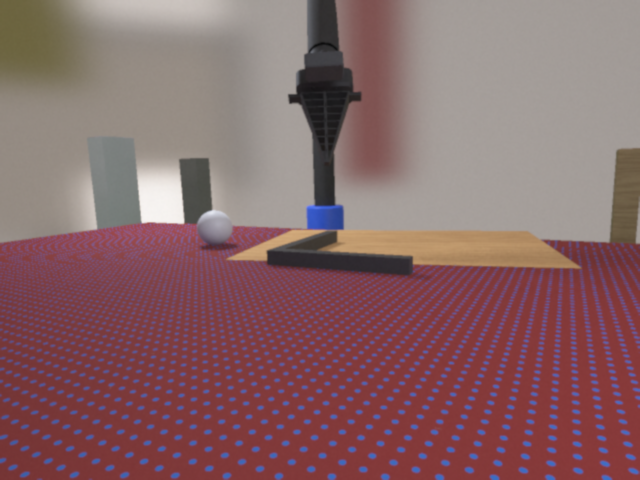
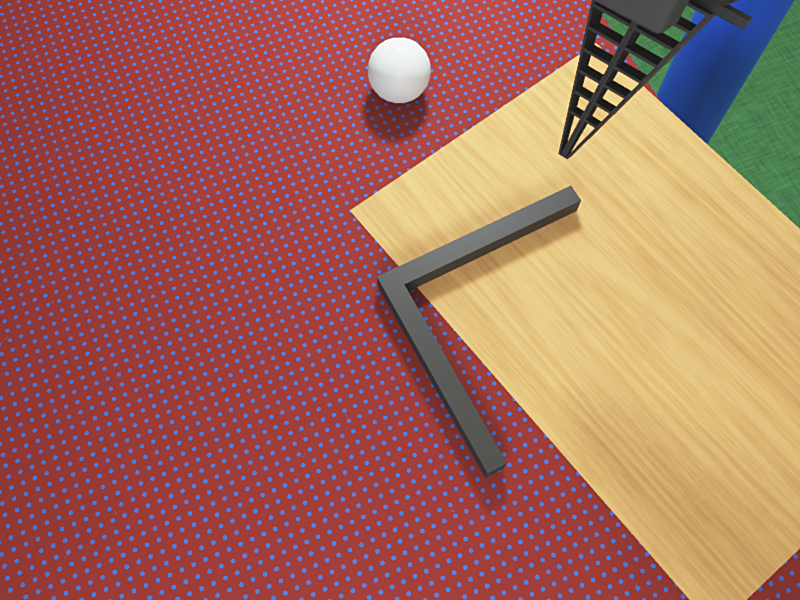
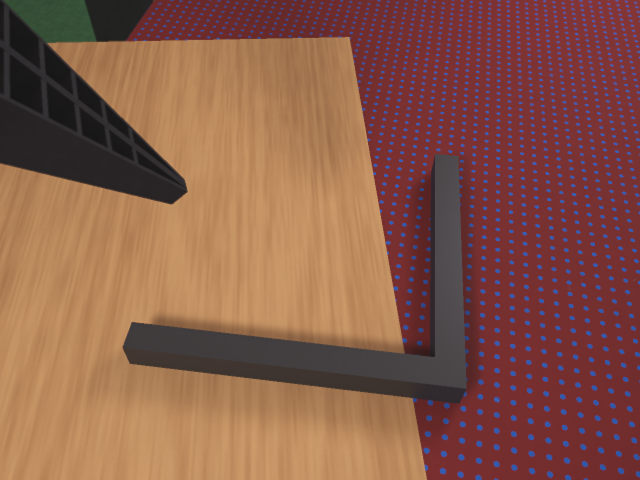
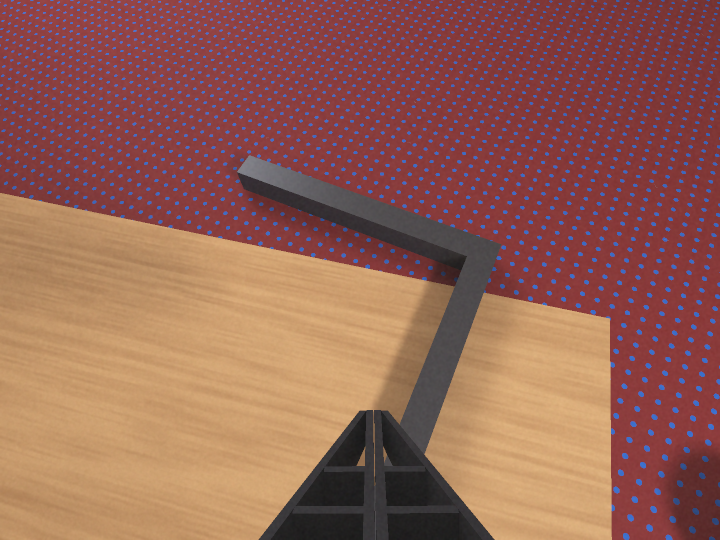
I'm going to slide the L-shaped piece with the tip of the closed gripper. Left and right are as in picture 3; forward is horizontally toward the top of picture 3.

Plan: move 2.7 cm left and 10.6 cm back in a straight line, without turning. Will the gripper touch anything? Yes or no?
No
